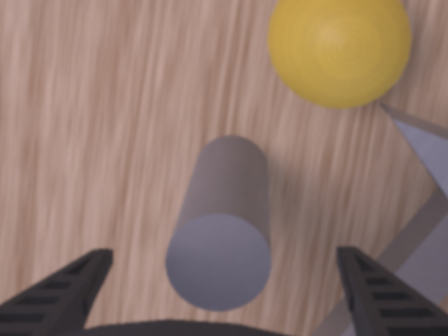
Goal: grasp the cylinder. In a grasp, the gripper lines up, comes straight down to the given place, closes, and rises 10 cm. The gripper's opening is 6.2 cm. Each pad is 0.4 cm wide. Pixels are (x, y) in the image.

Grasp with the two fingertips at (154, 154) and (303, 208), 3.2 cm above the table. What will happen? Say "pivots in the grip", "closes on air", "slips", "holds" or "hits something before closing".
holds
